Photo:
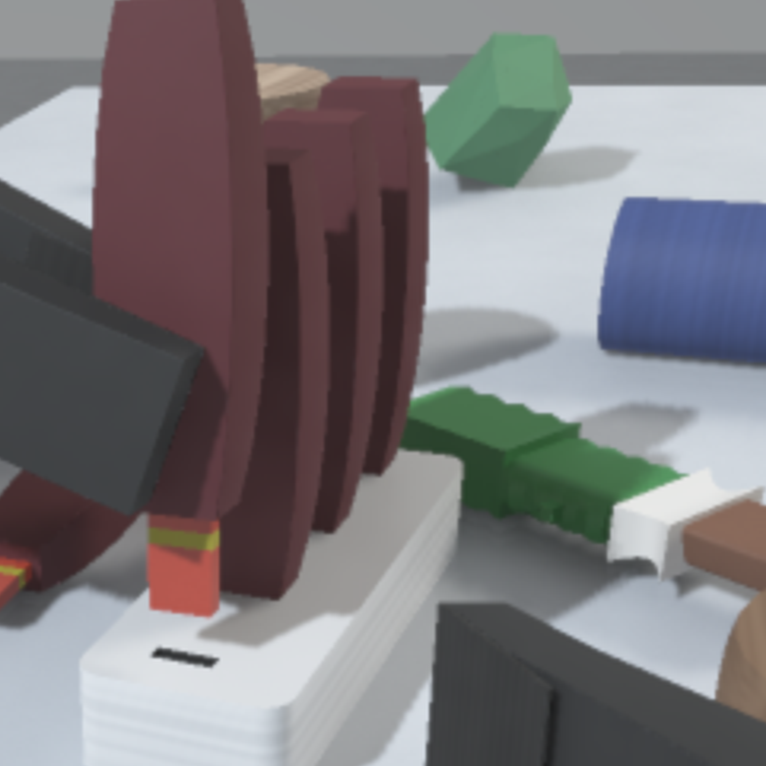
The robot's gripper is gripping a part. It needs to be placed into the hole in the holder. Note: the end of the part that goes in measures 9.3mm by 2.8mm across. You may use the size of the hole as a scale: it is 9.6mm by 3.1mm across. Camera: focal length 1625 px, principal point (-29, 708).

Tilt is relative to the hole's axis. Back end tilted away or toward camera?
away
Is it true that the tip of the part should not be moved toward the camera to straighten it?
Yes
